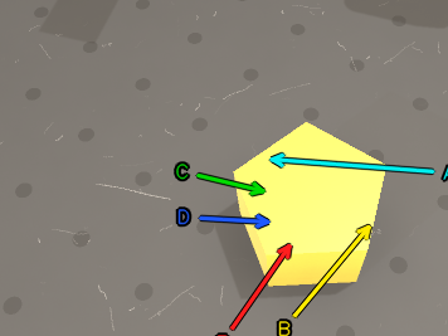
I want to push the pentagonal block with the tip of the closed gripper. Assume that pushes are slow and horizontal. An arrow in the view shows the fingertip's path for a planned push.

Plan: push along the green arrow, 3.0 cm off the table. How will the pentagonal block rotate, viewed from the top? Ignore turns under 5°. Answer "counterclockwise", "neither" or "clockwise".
neither
